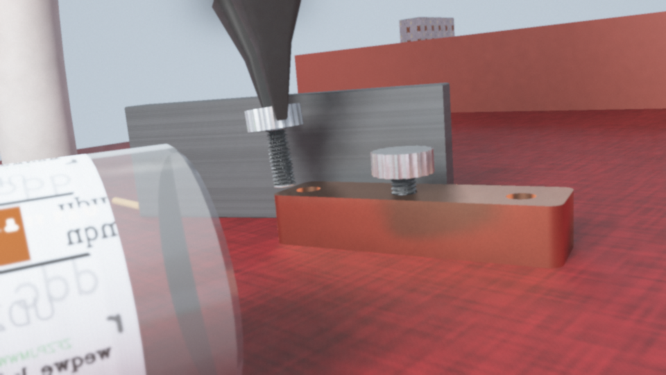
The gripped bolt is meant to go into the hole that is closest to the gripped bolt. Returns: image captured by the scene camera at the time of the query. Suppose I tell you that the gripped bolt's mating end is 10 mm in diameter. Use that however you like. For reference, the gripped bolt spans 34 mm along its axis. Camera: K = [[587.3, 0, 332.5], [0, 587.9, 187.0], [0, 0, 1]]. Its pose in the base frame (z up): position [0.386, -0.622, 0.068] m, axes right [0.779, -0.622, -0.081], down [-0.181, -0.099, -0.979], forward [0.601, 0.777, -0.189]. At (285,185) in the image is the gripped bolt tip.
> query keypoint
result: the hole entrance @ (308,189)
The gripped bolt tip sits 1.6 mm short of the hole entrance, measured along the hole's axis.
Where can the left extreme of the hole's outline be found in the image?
(296,190)

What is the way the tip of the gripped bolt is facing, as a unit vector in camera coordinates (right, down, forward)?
[0.15, 0.98, 0.13]

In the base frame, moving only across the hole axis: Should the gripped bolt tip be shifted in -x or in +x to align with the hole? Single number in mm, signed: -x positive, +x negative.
-5

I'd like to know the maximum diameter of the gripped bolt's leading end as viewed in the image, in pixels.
22 px

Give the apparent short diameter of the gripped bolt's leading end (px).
3 px

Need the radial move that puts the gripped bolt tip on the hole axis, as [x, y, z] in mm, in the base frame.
[5.4, -9.3, 0.0]

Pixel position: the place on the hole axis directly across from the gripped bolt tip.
(307,185)

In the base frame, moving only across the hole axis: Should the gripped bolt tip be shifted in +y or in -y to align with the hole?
-y

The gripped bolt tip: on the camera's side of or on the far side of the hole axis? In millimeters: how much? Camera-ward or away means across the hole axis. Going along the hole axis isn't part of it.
Hard to tell from this view: probably between 4 mm to the camera's side and 6 mm to the far side. A closer look or another angle would help.

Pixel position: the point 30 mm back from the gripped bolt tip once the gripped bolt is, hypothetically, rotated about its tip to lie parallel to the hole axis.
(278,116)

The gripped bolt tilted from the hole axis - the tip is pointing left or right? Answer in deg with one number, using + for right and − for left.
3

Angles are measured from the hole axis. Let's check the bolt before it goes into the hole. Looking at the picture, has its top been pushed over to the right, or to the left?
Left

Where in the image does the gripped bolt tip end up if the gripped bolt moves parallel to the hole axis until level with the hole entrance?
(285,189)

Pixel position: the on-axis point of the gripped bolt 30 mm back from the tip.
(274,116)

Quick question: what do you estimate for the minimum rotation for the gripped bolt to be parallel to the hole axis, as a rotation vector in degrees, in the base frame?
[5, 1, 0]

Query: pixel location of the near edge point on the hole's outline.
(308,191)
